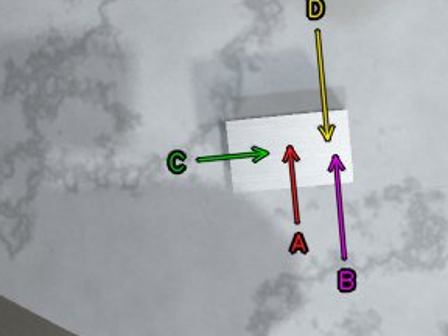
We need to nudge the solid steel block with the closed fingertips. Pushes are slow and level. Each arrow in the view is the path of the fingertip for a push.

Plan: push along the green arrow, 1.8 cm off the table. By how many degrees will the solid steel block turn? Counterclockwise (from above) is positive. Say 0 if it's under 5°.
0
